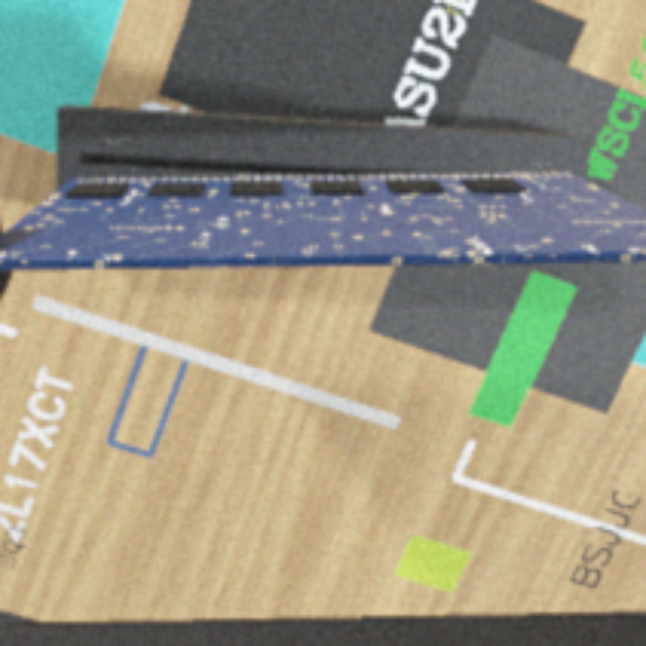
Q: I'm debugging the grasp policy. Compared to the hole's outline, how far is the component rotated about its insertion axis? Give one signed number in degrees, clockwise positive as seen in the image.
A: -4°
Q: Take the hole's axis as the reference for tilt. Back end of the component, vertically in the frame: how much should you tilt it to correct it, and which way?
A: 3°, up
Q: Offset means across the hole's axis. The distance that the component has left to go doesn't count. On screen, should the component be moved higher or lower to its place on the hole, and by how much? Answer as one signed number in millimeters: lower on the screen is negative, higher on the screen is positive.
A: -1 mm
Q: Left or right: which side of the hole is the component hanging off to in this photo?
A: right
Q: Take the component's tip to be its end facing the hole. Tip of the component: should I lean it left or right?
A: Left.
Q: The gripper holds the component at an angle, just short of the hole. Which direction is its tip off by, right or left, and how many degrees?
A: Right, 2 degrees
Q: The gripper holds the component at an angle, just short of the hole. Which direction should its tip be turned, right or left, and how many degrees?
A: Left, 2 degrees
